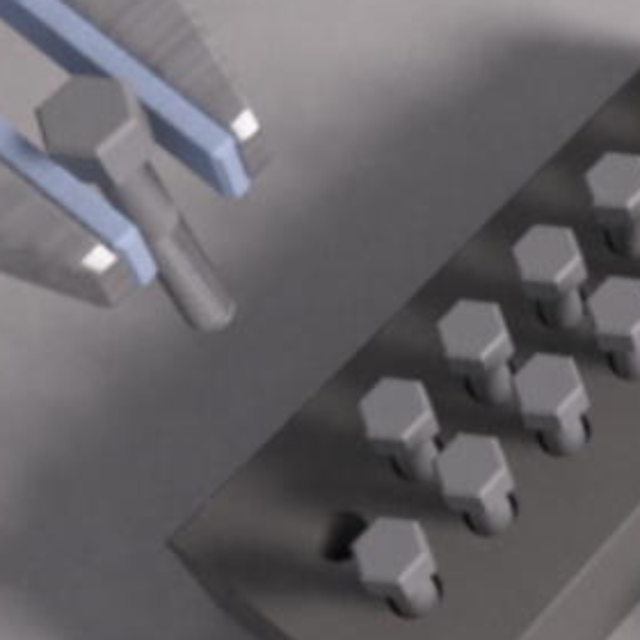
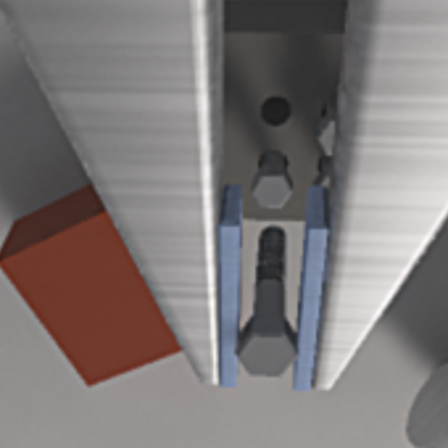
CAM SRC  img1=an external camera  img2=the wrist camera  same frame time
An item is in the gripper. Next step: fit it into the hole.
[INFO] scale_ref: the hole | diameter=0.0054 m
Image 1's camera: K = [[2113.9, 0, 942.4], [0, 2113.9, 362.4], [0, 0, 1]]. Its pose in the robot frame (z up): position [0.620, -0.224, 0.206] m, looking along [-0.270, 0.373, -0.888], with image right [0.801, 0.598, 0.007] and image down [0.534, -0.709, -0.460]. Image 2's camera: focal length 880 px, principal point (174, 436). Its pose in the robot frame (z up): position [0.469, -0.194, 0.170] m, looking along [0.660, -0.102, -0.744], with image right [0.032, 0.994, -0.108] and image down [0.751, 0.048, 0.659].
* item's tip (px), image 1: (209, 310)
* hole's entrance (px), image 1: (341, 536)
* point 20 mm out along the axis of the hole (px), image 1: (285, 447)
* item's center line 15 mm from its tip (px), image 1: (146, 209)
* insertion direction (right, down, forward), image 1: [-0.01, 0.46, 0.89]
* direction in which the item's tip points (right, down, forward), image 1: [-0.01, 0.46, 0.89]
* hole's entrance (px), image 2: (275, 111)
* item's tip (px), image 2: (273, 237)
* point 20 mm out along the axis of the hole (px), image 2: (272, 160)
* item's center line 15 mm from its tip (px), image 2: (269, 297)
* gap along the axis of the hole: 44.2 mm
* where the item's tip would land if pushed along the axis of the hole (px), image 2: (279, 112)
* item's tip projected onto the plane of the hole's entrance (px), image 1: (347, 532)

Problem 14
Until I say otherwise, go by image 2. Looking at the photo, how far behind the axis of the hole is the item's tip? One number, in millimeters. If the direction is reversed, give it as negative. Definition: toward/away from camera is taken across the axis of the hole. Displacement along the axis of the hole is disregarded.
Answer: 0.2
